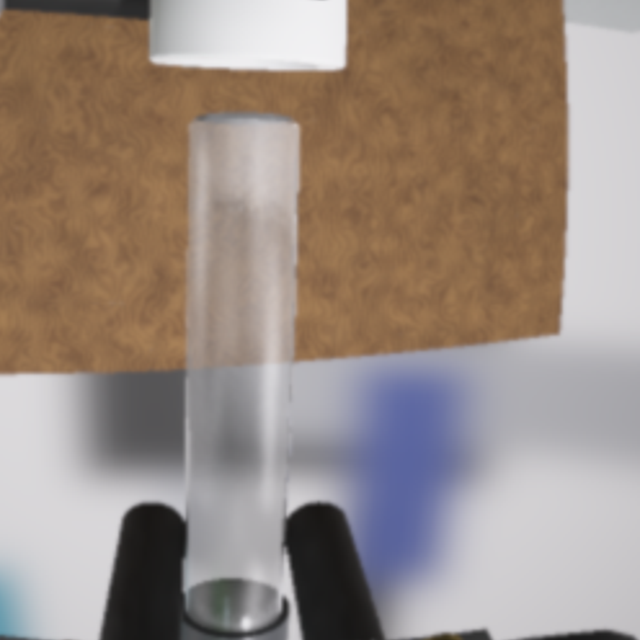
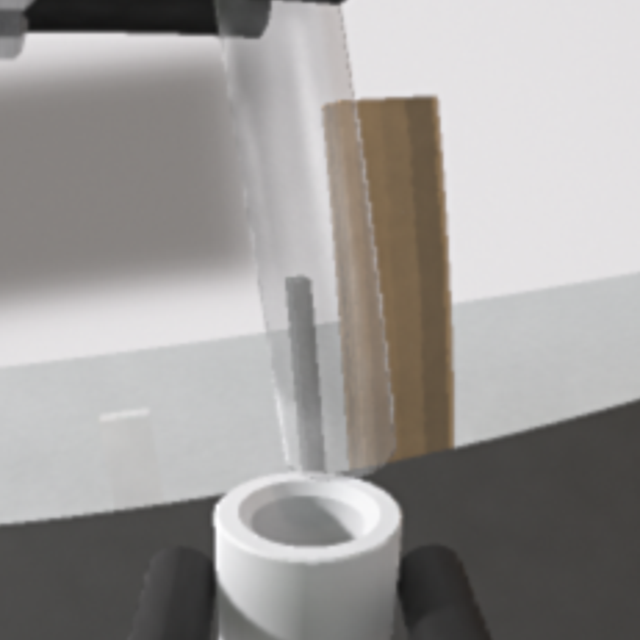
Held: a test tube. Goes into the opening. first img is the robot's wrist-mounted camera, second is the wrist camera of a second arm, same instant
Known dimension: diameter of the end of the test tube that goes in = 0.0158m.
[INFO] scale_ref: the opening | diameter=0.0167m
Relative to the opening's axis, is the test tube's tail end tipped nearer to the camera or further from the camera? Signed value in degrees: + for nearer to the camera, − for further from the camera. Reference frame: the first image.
9
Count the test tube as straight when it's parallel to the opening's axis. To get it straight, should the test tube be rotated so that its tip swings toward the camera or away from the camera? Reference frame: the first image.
Toward the camera
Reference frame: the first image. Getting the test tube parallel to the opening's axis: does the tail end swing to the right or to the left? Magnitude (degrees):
Left, 1 degree
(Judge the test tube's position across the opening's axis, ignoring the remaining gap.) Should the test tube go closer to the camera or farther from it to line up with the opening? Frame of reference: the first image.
Closer
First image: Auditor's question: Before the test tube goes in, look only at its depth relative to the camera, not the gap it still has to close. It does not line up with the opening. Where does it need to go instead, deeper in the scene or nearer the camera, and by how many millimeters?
Nearer the camera, 5.0 mm
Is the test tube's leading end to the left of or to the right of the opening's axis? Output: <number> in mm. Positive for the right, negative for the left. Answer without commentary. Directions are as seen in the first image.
-0.1
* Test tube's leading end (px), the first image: [243, 119]
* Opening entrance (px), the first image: [246, 63]
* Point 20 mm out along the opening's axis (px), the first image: [241, 206]
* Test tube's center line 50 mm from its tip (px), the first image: [237, 451]
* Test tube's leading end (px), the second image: [341, 456]
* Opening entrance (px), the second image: [308, 510]
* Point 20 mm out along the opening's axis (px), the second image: [311, 380]
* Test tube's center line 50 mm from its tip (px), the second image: [292, 97]
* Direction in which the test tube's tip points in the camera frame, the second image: [0.15, 0.97, 0.20]
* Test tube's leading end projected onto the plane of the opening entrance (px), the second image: [339, 504]
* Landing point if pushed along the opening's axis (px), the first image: [245, 65]
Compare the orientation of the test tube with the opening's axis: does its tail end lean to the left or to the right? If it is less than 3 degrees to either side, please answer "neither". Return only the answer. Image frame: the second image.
Left
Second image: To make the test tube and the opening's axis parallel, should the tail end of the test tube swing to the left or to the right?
Right
